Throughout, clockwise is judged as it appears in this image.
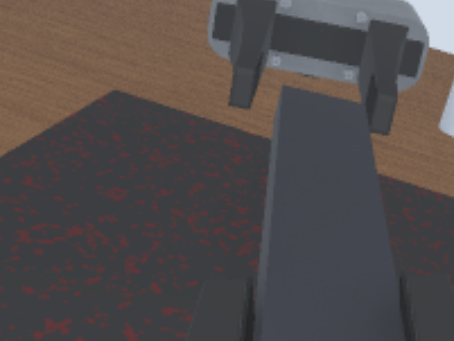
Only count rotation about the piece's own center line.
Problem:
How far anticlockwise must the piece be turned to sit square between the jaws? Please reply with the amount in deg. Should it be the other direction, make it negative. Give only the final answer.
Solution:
16
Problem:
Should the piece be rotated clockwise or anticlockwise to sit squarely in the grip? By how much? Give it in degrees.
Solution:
16° anticlockwise
